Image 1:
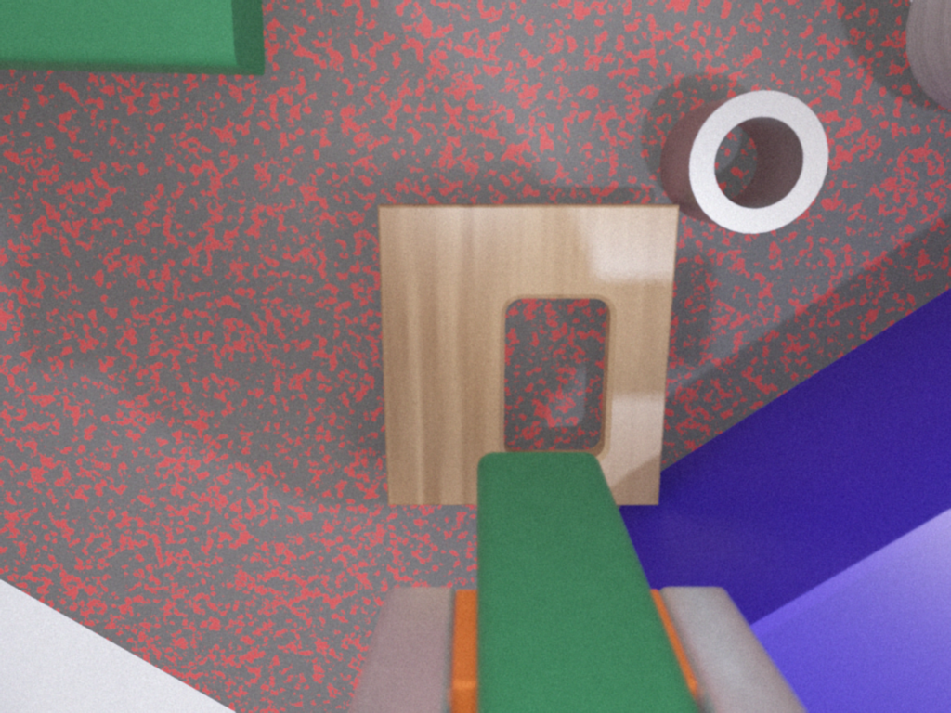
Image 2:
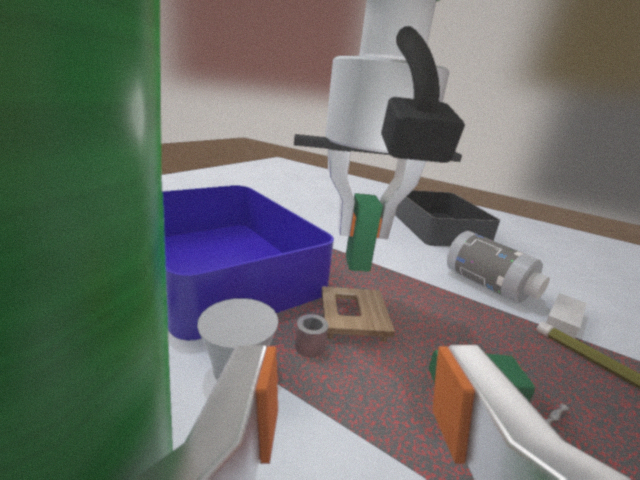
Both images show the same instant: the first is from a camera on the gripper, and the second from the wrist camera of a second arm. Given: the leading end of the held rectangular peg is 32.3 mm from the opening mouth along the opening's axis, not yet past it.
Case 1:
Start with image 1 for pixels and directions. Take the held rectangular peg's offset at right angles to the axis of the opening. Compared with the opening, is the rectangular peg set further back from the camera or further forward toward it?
Further back
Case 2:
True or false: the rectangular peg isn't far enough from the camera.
False
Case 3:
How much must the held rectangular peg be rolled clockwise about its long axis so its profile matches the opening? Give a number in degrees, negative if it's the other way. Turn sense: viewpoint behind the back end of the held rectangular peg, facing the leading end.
0
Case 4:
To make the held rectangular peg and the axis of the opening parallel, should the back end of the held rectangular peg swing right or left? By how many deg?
0°
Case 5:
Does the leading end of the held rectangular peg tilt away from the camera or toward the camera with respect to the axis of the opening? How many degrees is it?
0°
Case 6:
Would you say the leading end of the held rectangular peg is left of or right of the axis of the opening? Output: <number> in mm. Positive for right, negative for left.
-9.9
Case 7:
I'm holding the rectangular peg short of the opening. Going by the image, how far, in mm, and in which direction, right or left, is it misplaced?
9.9 mm, left
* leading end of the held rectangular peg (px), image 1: [536, 544]
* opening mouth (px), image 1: [556, 382]
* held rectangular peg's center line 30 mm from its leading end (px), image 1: [556, 669]
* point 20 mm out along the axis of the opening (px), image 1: [568, 416]
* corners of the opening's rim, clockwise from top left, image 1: [505, 299], [612, 299], [604, 460], [503, 460]
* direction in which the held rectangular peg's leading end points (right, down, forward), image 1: [0.00, -0.26, 0.97]
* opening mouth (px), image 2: [348, 303]
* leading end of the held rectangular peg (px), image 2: [357, 262]
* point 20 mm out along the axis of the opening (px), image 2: [351, 284]
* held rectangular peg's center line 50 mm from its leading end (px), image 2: [366, 208]
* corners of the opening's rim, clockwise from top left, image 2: [335, 292], [356, 294], [362, 316], [338, 314]
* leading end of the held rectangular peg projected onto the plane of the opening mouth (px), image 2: [352, 293]
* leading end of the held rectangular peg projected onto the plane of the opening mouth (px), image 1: [524, 464]
